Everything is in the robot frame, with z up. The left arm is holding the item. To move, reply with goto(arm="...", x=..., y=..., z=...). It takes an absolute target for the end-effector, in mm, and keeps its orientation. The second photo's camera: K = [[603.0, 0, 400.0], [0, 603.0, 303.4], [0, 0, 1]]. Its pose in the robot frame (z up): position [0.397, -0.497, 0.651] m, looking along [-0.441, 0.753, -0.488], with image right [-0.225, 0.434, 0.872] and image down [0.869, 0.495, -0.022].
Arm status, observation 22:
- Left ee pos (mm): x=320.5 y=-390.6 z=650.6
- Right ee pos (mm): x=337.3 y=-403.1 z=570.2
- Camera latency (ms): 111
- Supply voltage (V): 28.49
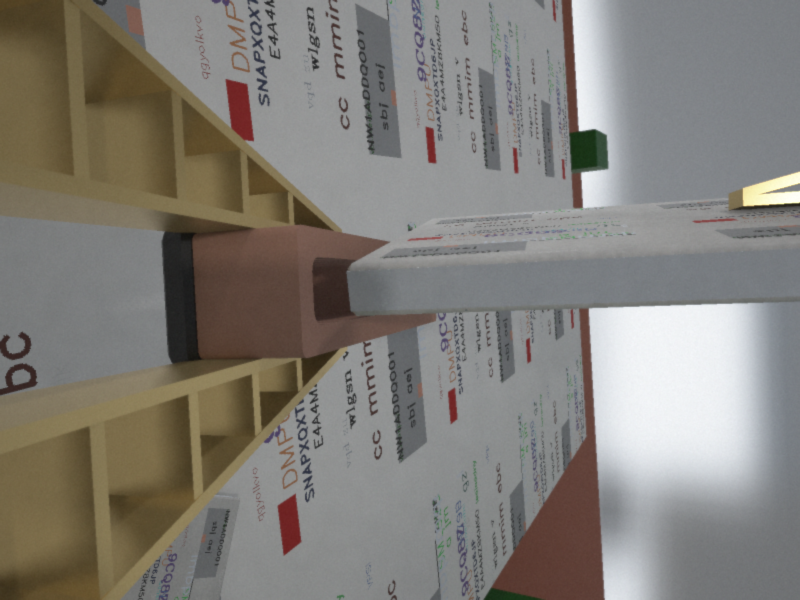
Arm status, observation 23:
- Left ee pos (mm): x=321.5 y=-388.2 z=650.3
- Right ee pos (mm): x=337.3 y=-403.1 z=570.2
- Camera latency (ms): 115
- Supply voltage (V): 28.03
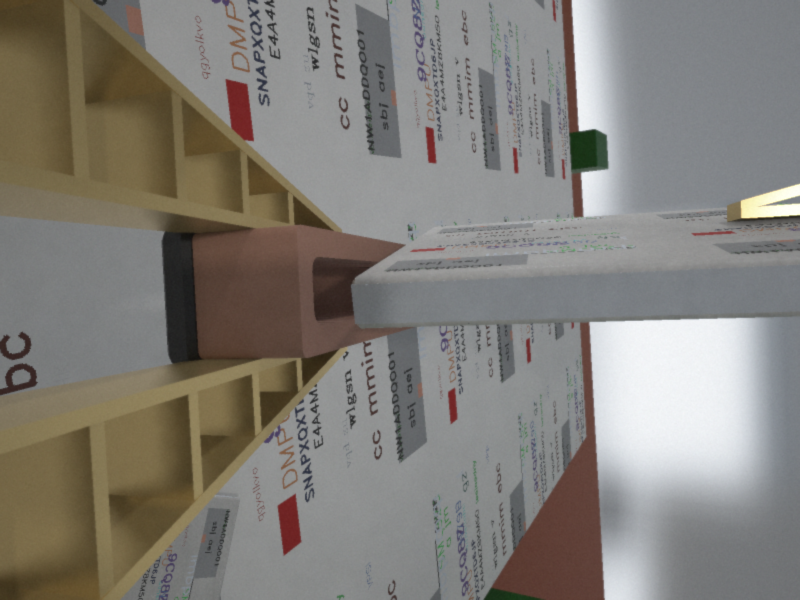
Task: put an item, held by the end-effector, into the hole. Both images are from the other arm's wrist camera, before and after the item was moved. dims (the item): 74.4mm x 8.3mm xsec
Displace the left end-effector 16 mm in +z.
goto(arm="left", x=321.5, y=-388.2, z=666.3)
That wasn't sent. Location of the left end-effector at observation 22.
x=320.5 y=-390.6 z=650.6
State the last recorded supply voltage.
28.03 V
